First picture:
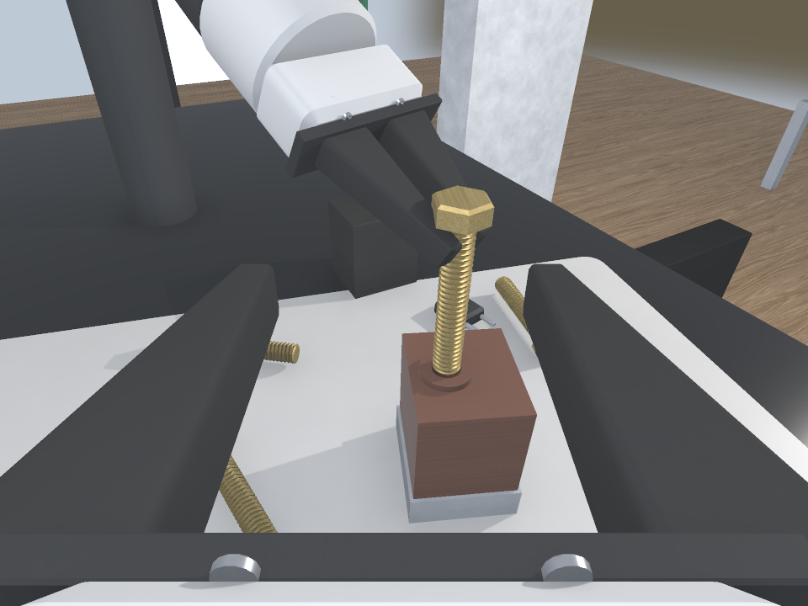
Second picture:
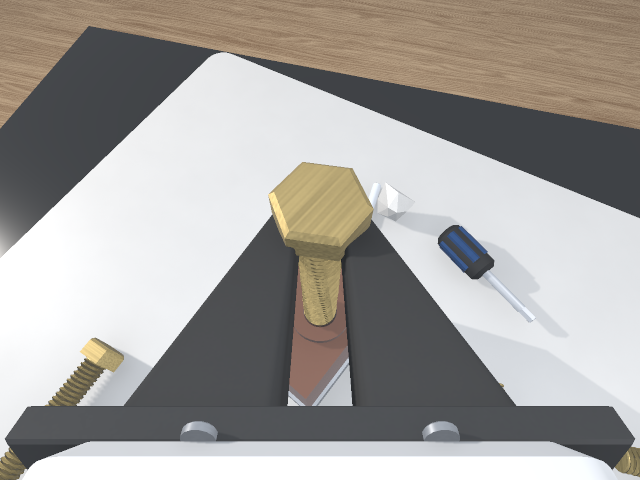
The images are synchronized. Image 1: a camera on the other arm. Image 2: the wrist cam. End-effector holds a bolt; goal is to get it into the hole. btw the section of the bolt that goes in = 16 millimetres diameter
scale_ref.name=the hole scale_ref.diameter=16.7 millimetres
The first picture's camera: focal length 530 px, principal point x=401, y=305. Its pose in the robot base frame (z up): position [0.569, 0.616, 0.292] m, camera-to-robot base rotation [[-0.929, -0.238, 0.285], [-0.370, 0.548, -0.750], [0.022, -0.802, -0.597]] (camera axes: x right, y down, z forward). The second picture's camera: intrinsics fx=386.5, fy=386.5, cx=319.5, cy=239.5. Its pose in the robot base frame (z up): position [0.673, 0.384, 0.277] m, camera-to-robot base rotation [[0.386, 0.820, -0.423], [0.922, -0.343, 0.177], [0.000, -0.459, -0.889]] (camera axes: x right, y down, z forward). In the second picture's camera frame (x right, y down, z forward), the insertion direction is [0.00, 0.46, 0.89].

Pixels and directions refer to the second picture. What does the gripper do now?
It's lined up and straight, so guide it straight in.
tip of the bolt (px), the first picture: x=446, y=365
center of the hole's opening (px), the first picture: x=446, y=367
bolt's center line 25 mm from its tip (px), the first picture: x=449, y=330
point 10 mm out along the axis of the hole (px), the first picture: x=447, y=353
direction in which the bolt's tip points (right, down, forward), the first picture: [-0.02, 0.80, 0.60]
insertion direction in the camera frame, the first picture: [-0.02, 0.80, 0.60]
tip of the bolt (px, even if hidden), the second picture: x=319, y=310
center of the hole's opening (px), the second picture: x=320, y=310
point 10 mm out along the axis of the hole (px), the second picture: x=320, y=304
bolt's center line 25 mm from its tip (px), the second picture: x=319, y=293
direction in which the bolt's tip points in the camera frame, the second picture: [0.00, 0.46, 0.89]
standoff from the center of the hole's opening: 1.1 mm
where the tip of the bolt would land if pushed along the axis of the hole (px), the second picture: x=319, y=311
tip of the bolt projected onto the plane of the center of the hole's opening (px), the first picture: x=446, y=367
